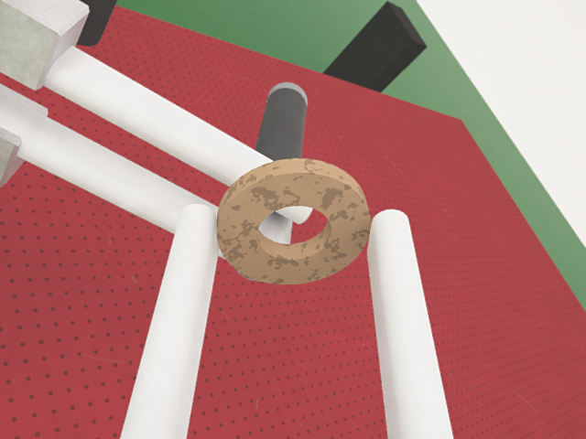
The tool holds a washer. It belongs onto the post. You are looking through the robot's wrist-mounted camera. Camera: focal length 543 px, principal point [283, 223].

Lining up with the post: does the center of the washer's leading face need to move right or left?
left
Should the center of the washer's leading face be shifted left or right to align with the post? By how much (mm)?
left, 7.8 mm
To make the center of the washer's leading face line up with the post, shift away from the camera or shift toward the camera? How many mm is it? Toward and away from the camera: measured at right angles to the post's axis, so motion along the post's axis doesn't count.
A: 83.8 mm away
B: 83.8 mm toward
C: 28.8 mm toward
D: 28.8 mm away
D
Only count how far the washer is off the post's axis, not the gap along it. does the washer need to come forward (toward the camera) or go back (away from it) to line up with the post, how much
back, 28.8 mm
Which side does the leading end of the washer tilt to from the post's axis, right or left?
left
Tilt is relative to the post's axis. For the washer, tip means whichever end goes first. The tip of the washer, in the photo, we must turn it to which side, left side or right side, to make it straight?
right
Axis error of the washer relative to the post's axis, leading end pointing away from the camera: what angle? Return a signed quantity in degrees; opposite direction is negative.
-6
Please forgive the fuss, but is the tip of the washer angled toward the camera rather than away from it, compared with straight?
Yes
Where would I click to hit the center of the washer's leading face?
[292, 218]
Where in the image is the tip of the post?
[258, 264]
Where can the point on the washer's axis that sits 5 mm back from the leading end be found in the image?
[294, 231]
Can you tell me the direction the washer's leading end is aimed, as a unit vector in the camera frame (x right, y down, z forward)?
[-0.08, -0.68, 0.73]
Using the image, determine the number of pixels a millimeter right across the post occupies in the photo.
3.2
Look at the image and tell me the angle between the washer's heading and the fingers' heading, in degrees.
7 degrees
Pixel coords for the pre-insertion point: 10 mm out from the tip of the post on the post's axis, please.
[254, 285]
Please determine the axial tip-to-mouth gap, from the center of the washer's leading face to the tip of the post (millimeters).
13.2 mm
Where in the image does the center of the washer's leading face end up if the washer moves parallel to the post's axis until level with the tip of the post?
[295, 192]
